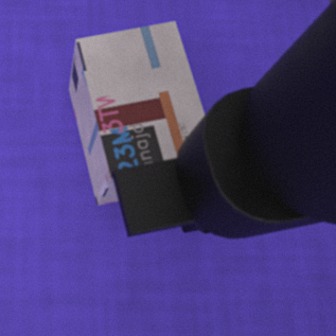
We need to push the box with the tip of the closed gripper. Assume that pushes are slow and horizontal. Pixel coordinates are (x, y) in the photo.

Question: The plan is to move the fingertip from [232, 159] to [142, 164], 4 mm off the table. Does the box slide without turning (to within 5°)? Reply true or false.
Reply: false
